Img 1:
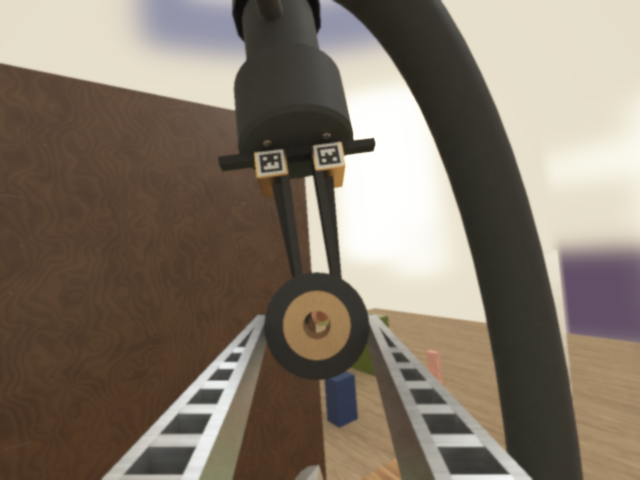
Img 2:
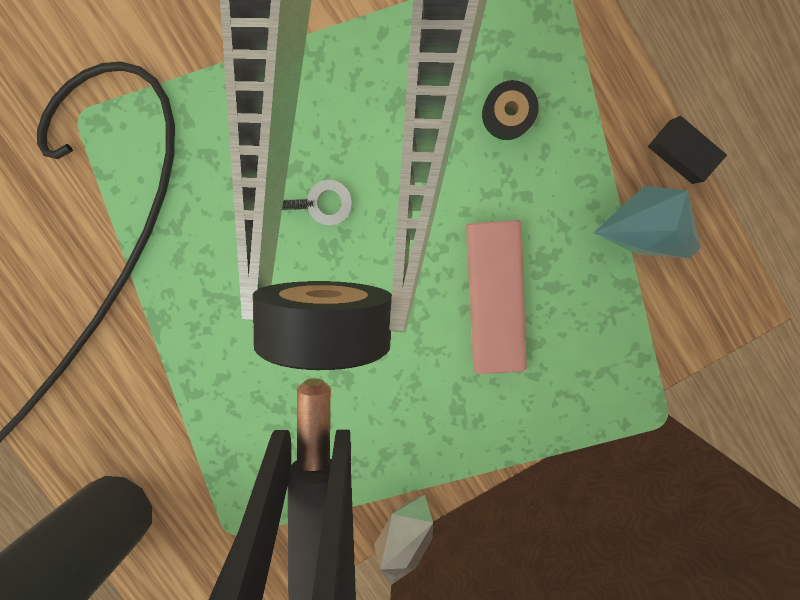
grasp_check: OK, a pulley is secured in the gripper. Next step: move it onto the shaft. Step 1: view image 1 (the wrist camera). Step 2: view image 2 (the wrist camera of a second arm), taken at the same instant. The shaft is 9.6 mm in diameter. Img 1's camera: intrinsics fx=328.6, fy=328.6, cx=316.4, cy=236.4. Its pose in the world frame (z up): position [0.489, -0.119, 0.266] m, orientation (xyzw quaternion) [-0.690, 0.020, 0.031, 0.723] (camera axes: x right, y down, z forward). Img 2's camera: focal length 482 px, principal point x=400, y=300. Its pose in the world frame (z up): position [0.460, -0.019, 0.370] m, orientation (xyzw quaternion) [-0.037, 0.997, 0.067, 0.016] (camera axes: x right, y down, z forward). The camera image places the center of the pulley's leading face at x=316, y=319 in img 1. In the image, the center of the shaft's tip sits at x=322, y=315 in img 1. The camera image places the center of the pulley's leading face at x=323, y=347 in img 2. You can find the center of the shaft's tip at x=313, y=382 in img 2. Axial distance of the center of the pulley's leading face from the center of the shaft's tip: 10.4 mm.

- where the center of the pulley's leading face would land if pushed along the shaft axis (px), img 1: x=316, y=317
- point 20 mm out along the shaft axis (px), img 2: x=314, y=313
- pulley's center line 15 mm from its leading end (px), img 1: x=316, y=324
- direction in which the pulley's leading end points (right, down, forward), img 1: [0.00, 0.13, 0.99]

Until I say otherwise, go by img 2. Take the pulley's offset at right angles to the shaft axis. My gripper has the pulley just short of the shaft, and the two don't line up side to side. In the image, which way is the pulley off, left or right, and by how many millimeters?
Right, 2.6 mm

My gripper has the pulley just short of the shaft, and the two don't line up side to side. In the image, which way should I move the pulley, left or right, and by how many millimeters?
Left, 2.6 mm
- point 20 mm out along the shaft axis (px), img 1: x=323, y=320
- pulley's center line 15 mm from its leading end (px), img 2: x=324, y=294
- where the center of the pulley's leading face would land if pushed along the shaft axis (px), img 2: x=323, y=381
